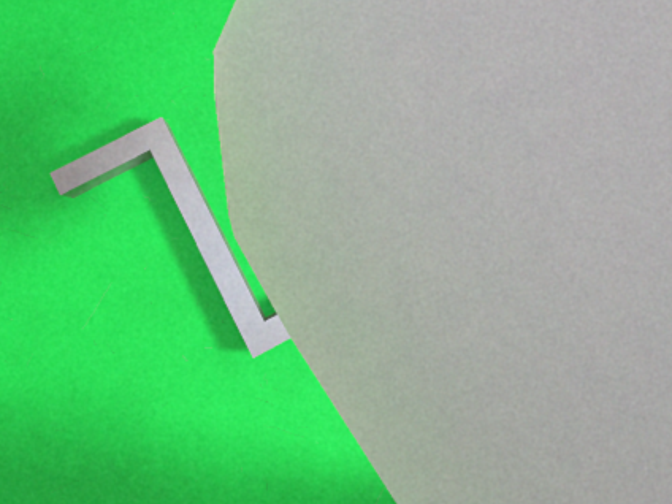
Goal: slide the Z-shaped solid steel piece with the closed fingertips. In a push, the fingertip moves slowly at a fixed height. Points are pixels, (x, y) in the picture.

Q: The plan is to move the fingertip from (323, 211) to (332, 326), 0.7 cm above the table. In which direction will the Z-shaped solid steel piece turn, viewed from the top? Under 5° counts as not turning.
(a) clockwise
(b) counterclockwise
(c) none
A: a
